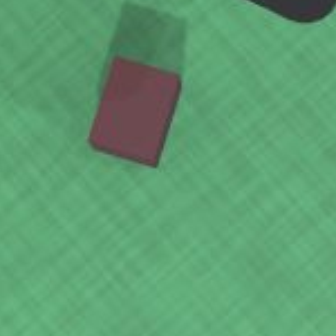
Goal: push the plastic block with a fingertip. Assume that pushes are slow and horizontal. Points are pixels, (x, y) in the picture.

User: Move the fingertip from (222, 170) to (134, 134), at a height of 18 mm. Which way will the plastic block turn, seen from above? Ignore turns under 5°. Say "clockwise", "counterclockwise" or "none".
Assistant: clockwise
